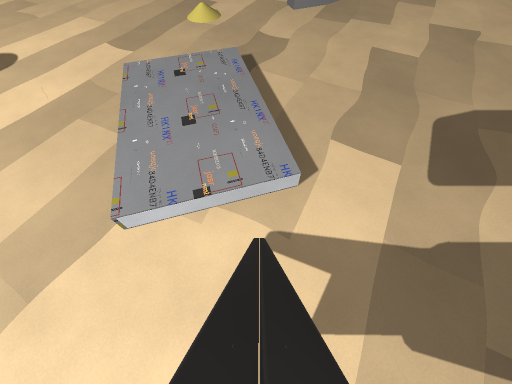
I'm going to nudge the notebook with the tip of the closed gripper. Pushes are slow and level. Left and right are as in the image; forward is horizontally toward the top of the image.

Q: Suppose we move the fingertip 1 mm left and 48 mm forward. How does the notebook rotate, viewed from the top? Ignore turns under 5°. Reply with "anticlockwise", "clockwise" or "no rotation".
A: anticlockwise

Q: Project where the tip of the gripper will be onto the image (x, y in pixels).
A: (256, 164)

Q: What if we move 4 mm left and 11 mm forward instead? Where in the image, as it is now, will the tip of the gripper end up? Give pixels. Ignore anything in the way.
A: (251, 220)
